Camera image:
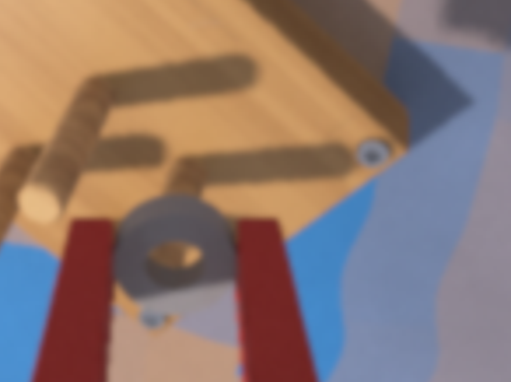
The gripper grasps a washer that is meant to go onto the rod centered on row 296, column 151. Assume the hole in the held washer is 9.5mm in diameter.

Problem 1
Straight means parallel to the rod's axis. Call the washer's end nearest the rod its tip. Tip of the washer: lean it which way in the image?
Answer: Right

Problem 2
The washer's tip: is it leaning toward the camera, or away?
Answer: away

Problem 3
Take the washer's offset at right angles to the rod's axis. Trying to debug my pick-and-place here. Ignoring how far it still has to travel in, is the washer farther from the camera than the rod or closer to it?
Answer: Closer

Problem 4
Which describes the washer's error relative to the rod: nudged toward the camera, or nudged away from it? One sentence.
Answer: It's nudged toward the camera.

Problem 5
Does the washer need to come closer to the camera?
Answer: No.

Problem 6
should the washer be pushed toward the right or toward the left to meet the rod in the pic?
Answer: toward the left

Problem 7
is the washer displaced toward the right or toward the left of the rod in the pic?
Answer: toward the right

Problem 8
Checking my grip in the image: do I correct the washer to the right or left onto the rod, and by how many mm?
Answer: Left, 1 mm
